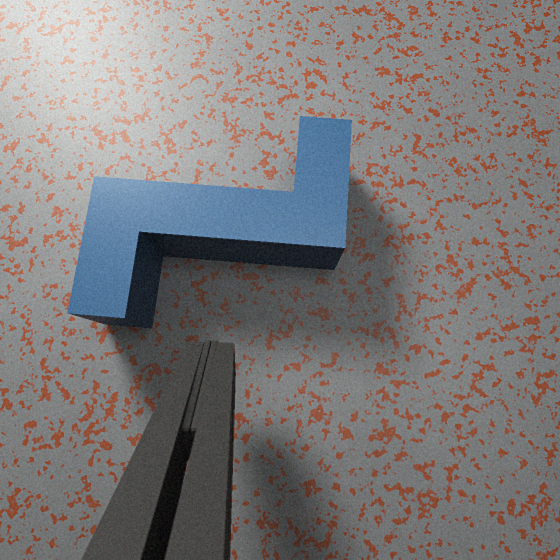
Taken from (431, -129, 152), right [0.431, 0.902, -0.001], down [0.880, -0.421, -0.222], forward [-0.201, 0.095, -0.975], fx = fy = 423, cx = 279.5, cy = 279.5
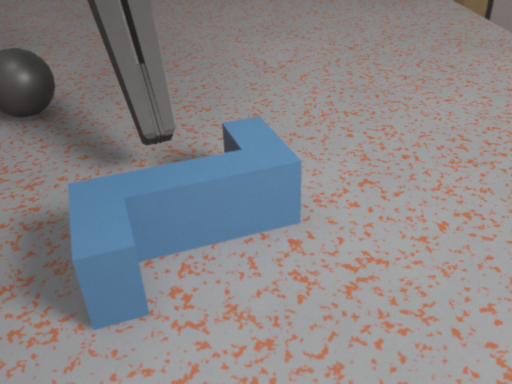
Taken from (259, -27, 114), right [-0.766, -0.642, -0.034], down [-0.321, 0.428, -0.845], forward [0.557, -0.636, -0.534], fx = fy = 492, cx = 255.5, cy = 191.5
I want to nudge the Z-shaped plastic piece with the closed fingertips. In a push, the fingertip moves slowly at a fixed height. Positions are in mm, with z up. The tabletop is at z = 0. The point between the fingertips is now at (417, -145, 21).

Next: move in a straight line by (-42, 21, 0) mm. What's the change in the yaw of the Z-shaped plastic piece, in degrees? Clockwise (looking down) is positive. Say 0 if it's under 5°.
0

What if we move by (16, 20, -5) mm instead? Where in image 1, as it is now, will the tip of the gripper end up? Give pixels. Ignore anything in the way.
(293, 372)

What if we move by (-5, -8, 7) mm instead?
(178, 348)

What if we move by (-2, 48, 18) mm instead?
(359, 267)
